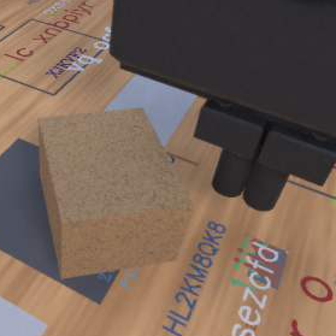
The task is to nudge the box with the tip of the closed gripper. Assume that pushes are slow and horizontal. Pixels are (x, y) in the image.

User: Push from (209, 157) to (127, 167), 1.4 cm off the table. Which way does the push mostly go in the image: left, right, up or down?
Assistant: left

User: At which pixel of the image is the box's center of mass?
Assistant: (104, 186)

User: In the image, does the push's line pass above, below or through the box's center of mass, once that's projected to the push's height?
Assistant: Above it

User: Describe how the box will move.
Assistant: It slides, and turns counterclockwise by about 25° (seen from above).
